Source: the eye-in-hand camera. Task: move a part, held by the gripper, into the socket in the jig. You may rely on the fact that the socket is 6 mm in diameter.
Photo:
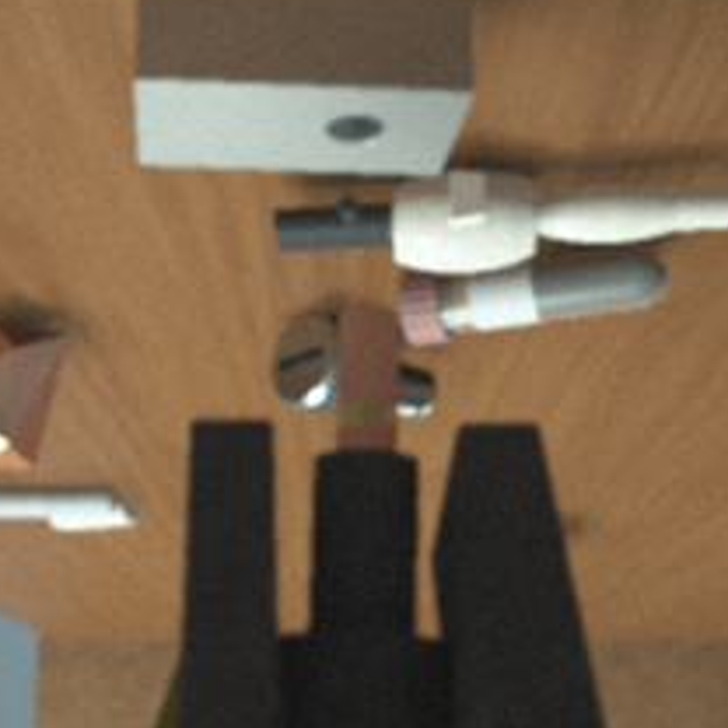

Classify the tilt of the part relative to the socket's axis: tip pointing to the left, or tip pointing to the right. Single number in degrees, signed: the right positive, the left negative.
2
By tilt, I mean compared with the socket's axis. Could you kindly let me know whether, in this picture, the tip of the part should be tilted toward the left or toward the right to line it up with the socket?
The tip should be tilted toward the left.
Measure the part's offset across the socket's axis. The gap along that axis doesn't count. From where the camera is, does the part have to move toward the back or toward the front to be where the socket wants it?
back
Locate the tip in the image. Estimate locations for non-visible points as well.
[370, 314]
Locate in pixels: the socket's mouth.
[355, 129]
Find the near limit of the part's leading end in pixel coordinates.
[370, 304]
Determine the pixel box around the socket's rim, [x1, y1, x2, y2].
[326, 115, 385, 143]
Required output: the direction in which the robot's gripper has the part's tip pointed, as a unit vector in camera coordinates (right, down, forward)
[0.05, -0.96, 0.26]
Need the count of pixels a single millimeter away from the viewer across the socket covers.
4.7
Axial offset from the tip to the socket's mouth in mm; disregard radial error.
22.5 mm
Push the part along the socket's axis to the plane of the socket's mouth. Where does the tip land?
[366, 100]
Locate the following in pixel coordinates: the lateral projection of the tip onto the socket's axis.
[359, 335]
